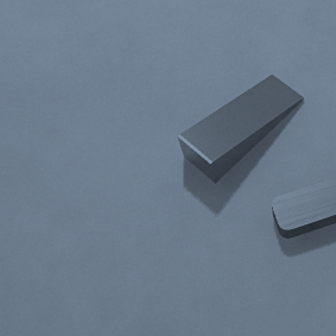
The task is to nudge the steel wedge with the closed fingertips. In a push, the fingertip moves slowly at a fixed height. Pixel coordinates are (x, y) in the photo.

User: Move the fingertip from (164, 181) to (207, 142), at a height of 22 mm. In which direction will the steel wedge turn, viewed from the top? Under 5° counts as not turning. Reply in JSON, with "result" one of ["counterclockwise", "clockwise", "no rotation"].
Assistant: {"result": "no rotation"}
